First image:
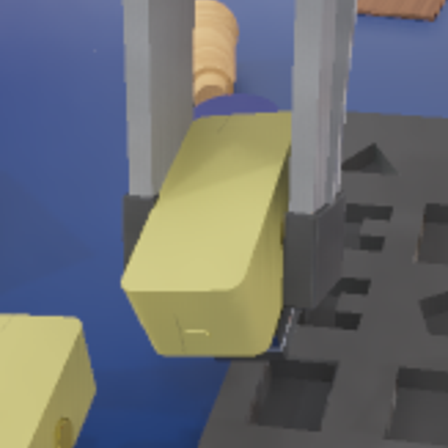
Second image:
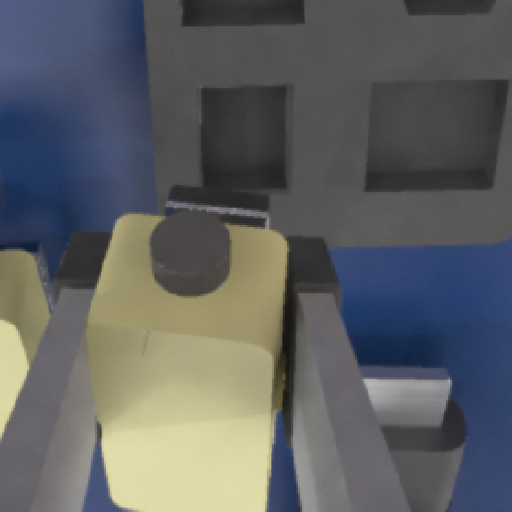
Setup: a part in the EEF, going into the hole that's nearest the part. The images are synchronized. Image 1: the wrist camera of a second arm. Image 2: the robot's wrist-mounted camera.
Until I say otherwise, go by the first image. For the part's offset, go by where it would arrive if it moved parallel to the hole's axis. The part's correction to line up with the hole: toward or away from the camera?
Away

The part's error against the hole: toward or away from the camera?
Toward

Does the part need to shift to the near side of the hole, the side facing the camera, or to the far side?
far

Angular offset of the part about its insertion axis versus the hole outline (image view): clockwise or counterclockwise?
clockwise

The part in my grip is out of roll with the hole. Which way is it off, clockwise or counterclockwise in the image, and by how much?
Clockwise, by 2°.

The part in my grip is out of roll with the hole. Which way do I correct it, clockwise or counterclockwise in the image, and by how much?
Counterclockwise, by 2°.

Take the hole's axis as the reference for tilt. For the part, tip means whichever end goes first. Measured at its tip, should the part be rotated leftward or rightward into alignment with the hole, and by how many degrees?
Leftward, 12°

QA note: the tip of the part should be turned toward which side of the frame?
Left

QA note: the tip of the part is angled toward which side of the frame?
Right

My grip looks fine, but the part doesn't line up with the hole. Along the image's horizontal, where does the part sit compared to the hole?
To the left of it.

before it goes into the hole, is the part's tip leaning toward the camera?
no

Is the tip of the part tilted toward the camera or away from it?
away

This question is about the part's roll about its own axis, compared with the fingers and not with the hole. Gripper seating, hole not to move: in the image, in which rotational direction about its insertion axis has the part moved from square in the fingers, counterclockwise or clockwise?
Counterclockwise
